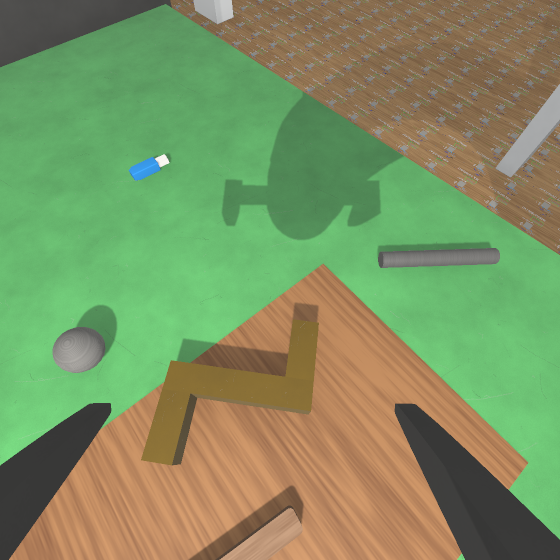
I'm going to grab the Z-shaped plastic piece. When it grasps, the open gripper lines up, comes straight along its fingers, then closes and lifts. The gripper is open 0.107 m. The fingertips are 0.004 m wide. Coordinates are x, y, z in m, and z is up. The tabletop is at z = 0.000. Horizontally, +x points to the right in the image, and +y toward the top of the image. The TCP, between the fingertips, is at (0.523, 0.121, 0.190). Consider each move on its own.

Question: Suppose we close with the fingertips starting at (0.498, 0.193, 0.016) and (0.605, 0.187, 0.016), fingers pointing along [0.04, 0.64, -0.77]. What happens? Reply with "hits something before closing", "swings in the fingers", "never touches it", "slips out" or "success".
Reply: success

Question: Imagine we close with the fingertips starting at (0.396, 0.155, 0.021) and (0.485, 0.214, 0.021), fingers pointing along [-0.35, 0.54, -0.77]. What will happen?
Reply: It slips out of the fingers as they lift.

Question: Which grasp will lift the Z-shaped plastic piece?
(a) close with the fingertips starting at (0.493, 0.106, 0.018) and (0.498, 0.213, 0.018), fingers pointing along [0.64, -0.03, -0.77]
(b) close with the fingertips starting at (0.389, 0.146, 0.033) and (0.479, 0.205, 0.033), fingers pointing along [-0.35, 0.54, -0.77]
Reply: (a)

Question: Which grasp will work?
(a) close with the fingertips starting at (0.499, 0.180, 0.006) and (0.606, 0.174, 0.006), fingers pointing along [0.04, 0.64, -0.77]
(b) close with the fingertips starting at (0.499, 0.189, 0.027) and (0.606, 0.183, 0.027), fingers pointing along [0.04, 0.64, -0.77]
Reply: (b)

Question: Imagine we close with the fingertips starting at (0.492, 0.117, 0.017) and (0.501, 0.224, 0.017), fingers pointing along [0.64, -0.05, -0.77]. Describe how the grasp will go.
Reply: It's held firmly, and lifts cleanly.

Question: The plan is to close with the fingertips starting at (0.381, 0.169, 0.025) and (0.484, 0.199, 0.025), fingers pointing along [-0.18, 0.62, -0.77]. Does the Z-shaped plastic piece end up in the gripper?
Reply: No.

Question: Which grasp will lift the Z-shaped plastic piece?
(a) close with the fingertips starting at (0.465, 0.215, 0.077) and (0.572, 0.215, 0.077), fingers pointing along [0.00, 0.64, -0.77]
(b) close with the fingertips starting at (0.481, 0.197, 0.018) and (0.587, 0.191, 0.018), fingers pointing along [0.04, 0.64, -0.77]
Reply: (b)

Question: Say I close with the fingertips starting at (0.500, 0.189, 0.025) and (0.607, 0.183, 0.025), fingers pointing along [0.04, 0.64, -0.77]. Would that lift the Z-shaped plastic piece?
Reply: Yes.
